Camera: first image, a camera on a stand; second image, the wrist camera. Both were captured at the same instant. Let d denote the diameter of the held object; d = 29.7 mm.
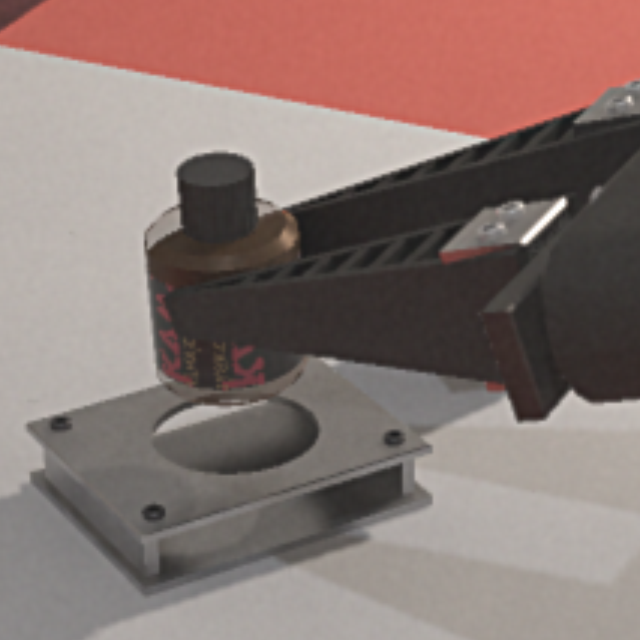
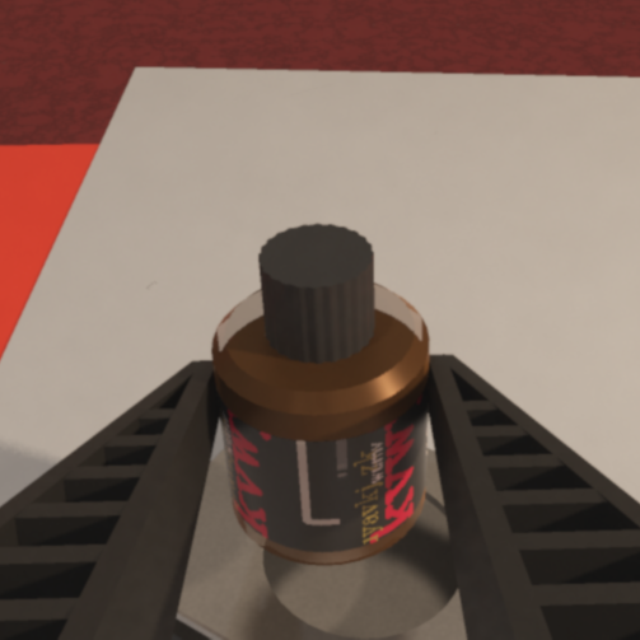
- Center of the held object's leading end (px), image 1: [232, 372]
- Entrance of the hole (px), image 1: [235, 431]
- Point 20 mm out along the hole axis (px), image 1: [230, 343]
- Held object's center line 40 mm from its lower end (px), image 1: [217, 190]
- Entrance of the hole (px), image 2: [363, 548]
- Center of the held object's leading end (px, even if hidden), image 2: [329, 494]
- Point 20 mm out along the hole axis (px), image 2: [367, 464]
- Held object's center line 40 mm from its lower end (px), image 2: [317, 283]
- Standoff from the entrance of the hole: 17.1 mm
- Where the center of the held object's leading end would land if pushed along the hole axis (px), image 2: [328, 566]
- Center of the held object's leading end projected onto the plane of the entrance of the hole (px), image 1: [236, 448]
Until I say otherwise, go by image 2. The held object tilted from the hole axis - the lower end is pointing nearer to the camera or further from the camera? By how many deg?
Nearer, 0.2°
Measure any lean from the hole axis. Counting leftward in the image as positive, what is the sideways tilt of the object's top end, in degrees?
2.7°
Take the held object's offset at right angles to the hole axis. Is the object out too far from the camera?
No
